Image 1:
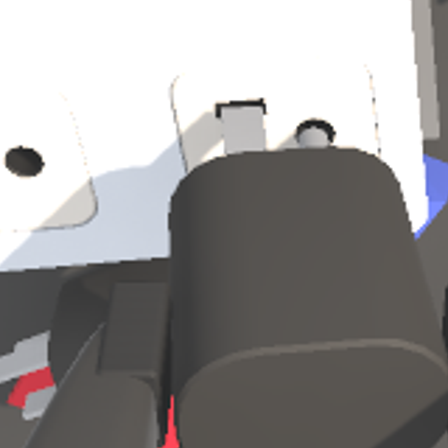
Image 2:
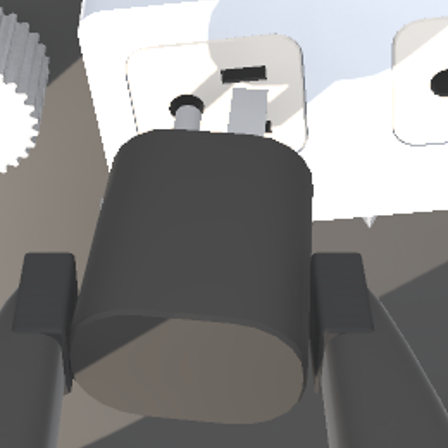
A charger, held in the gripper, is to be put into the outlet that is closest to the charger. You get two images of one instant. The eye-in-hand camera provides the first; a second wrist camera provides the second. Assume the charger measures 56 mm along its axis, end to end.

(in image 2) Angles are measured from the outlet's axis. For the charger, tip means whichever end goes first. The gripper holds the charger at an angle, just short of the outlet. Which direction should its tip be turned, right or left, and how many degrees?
Left, 7 degrees
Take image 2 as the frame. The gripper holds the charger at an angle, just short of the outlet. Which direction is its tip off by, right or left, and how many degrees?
Right, 7 degrees
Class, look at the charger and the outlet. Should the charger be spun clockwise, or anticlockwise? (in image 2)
anticlockwise
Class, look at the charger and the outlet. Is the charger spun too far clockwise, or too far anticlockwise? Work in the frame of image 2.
clockwise
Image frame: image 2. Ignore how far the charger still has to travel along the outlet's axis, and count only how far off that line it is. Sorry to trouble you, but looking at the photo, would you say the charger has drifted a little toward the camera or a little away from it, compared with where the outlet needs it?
away
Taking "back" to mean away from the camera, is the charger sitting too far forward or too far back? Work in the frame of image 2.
too far back
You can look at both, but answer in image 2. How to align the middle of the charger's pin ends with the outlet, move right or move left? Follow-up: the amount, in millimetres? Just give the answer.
left, 0.4 mm
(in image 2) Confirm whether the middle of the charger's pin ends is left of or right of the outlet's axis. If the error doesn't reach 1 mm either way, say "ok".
ok
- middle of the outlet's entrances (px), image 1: x=278, y=138
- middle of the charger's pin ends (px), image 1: x=275, y=140
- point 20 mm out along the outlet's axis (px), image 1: x=275, y=221
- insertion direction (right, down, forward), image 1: [0.00, -0.57, 0.82]
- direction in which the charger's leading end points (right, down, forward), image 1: [-0.11, -0.56, 0.82]
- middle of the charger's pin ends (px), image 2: x=221, y=115
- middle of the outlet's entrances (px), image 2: x=218, y=105
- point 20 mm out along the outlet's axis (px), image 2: x=221, y=180
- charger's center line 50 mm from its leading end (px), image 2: x=190, y=338
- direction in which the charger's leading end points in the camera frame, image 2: [0.11, -0.62, 0.78]
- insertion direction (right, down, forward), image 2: [0.00, -0.61, 0.79]
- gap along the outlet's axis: 1.9 mm
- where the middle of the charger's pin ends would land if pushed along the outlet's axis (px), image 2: x=220, y=109
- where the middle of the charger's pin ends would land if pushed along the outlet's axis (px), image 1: x=275, y=133
